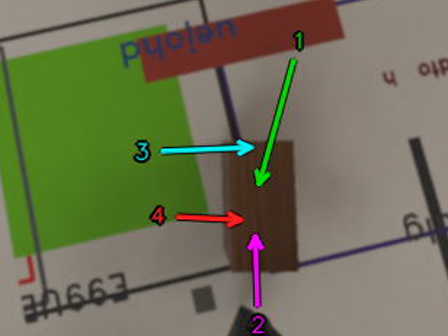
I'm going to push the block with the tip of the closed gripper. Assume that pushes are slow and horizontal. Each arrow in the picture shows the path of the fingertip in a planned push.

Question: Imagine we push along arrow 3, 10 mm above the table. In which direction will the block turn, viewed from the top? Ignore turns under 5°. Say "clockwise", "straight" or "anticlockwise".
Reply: clockwise

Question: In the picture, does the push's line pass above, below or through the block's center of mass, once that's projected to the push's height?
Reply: Above it

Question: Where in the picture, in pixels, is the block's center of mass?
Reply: (255, 198)

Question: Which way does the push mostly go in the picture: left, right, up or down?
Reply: right

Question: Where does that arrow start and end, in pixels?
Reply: From (162, 151) to (250, 147)
